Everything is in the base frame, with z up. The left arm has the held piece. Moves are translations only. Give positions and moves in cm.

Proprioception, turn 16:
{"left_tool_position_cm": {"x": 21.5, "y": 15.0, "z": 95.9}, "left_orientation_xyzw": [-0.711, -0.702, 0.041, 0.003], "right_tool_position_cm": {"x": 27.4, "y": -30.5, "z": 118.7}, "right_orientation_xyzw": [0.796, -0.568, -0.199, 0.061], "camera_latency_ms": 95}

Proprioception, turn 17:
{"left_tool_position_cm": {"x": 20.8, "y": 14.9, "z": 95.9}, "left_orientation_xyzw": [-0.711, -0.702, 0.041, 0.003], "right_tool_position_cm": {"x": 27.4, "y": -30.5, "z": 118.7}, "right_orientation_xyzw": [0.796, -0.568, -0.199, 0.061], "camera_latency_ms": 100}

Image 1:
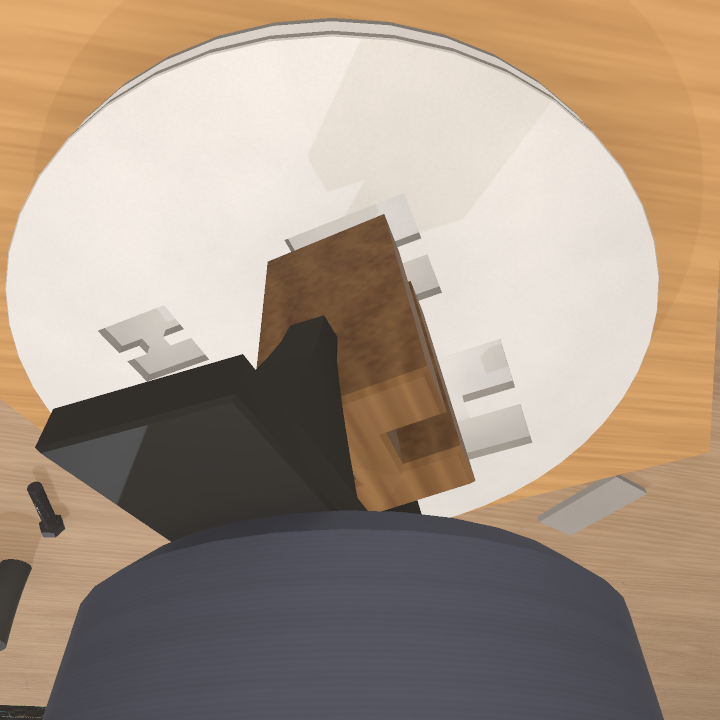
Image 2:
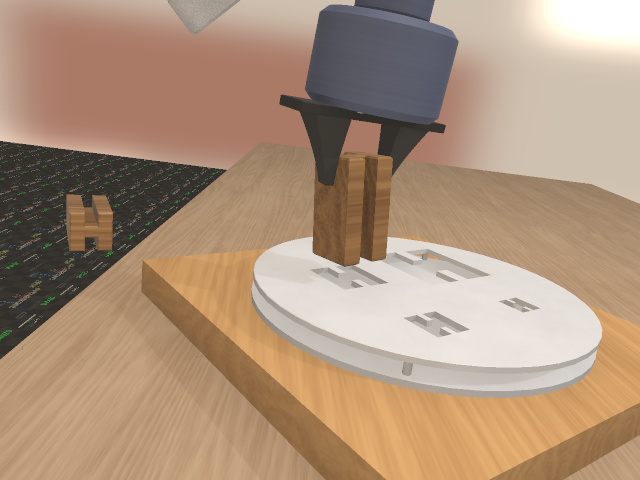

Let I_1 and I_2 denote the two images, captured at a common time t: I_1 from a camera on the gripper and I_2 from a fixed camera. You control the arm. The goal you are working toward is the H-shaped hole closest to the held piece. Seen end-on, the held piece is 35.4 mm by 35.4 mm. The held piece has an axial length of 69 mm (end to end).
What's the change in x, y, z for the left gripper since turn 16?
{"x": -0.7, "y": -0.1, "z": 0.0}

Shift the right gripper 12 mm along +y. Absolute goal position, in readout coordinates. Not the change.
{"x": 27.4, "y": -29.3, "z": 118.7}
